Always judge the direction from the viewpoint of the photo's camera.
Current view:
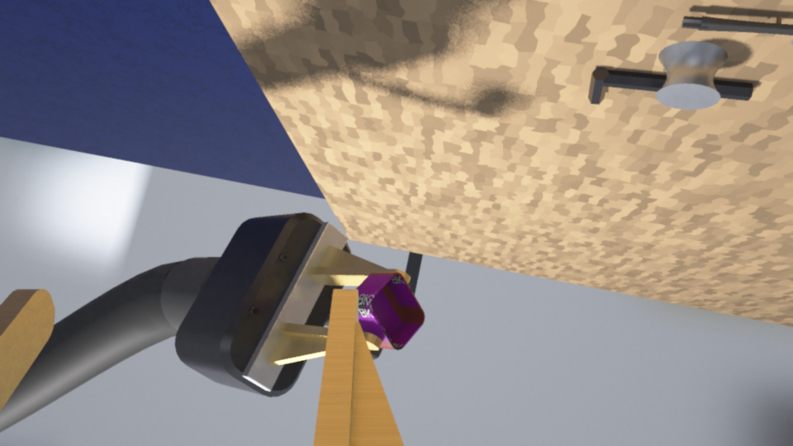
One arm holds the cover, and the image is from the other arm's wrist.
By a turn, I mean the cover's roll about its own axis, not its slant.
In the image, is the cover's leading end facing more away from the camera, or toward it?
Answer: Toward

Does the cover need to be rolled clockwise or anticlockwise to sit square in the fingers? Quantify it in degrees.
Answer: Anticlockwise, 20°
